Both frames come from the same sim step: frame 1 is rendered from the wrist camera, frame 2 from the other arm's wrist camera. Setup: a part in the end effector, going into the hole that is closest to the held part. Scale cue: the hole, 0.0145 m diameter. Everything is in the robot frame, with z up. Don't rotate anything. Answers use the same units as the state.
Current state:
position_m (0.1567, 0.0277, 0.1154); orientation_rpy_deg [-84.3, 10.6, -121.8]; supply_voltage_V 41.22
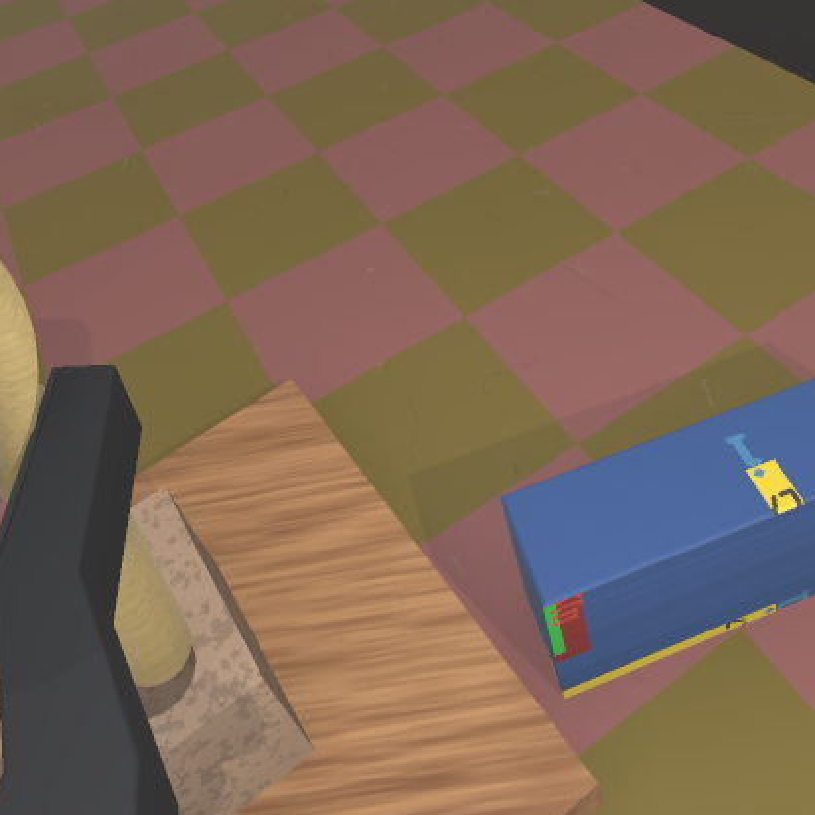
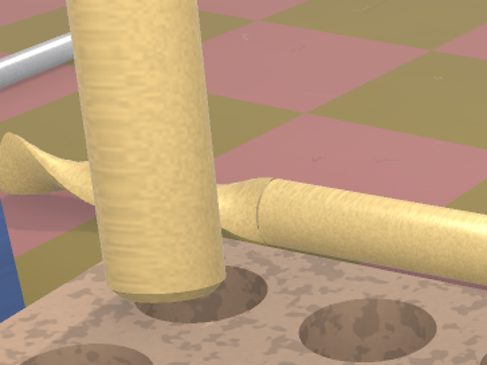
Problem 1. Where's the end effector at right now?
(0.1567, 0.0277, 0.1154)
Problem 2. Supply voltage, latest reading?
41.22 V
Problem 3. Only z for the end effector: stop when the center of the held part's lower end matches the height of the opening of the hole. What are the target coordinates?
(0.1567, 0.0277, 0.1142)
